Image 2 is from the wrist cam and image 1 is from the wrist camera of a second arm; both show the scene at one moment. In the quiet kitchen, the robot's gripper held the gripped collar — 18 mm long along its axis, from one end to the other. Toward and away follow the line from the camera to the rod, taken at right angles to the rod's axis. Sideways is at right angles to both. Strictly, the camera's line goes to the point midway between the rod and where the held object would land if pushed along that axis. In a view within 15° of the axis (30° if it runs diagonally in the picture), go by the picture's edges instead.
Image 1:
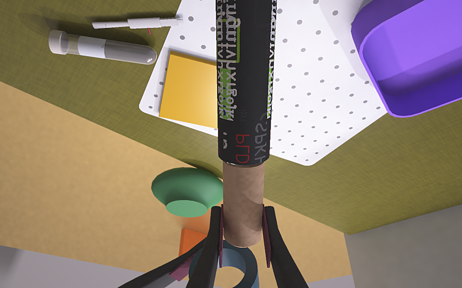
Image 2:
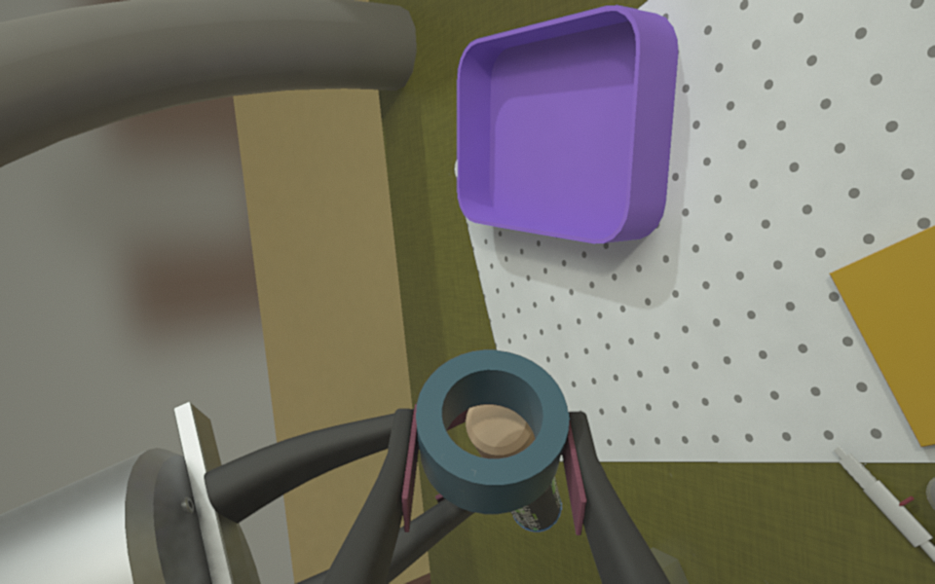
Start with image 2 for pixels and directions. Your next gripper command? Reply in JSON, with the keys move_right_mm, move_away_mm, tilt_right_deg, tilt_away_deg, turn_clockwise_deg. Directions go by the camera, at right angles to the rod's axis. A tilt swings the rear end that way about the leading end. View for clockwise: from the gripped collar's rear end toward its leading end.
{"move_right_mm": 5.6, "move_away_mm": 11.2, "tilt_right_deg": -14, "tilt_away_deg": -7, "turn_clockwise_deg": 0}
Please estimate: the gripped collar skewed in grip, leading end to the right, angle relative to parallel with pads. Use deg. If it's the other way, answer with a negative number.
0
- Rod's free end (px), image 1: [242, 237]
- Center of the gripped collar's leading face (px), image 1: [222, 268]
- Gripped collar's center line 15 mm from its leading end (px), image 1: [225, 282]
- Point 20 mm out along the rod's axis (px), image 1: [242, 265]
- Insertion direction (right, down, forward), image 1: [0.00, -0.94, -0.35]
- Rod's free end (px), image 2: [498, 419]
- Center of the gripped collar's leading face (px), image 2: [489, 445]
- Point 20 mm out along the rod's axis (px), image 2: [489, 397]
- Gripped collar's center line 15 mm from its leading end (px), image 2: [491, 418]
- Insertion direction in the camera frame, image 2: [0.18, 0.48, 0.86]
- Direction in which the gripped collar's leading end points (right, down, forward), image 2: [-0.01, 0.66, 0.76]
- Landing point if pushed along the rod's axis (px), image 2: [497, 459]
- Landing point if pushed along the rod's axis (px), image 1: [222, 244]
